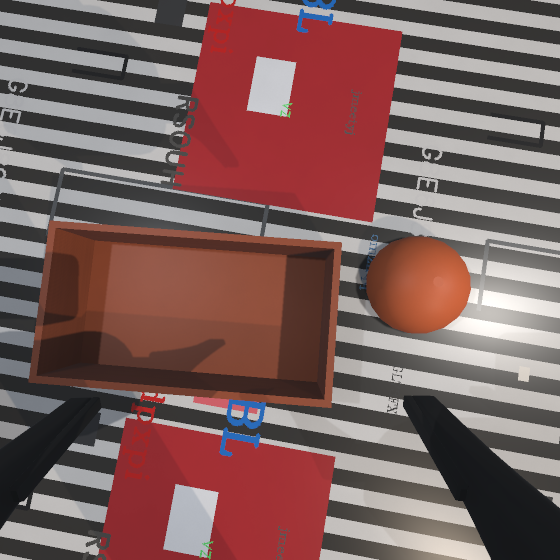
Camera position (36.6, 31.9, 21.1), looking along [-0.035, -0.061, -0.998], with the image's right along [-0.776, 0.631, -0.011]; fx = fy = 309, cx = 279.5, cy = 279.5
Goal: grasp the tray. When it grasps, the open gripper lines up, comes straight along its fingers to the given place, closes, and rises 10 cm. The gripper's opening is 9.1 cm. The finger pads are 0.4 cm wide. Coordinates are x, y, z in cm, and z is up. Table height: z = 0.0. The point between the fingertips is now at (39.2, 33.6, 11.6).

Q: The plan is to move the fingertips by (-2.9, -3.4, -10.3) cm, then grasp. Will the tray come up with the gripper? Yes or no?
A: Yes

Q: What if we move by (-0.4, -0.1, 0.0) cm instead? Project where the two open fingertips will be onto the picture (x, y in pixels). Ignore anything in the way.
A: (109, 389) and (410, 387)

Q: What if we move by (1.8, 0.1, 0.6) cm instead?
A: (40, 452) and (365, 451)
